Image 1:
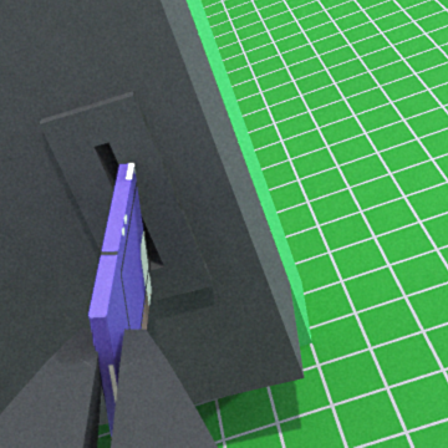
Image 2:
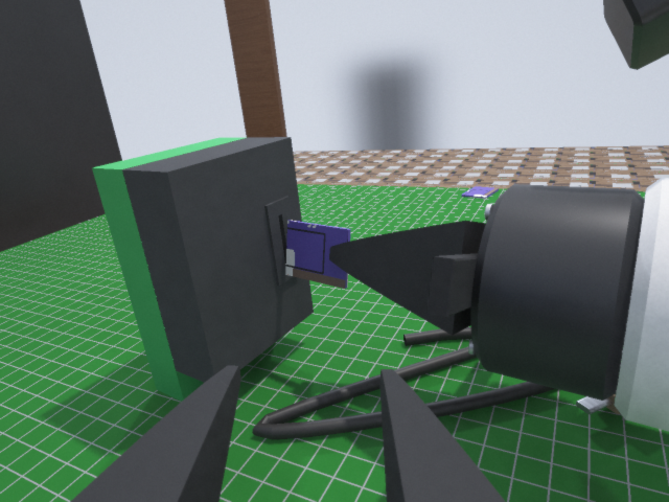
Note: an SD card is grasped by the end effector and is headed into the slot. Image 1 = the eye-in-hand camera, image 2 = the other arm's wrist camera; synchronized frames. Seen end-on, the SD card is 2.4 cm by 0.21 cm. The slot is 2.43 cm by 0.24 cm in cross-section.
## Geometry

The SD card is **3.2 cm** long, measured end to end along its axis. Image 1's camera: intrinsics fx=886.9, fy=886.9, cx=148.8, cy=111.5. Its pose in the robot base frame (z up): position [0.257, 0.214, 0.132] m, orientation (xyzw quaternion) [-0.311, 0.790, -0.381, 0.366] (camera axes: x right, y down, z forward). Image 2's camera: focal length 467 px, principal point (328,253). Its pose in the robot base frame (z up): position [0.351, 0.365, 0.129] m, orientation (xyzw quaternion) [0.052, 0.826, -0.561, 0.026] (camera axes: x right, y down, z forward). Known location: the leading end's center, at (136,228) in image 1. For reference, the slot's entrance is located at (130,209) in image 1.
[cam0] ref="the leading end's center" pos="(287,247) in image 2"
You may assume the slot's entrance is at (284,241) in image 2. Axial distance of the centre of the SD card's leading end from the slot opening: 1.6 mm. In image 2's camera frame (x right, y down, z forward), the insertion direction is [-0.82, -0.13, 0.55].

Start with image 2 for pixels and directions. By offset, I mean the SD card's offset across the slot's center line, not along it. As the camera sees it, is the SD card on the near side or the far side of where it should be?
the far side
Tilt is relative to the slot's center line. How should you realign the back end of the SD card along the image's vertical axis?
Tilt it up
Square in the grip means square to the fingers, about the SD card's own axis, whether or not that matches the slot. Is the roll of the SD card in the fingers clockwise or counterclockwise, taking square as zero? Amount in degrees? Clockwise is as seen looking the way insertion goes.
Counterclockwise, 6°
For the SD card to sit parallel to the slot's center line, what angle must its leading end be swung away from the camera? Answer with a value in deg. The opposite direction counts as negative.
-3
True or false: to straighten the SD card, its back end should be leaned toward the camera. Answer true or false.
false
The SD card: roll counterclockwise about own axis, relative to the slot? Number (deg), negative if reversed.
-14
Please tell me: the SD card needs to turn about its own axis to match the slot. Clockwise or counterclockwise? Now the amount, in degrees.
Counterclockwise, 14°
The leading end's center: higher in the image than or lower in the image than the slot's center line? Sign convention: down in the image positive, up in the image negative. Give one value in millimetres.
2
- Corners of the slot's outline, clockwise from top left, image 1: (93,146), (109,142), (164,266), (150,270)
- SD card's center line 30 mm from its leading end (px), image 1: (112,377)
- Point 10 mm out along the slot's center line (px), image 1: (126,249)
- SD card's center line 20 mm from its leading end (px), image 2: (324,254)
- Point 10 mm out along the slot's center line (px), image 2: (302,244)
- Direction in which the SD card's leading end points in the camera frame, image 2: [-0.80, -0.15, 0.59]
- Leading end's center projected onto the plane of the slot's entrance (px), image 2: (285,247)
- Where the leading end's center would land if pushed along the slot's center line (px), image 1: (136,222)
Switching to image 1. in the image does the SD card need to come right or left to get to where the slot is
left
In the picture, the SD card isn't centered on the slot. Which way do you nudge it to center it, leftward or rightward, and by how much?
Leftward, 1 mm
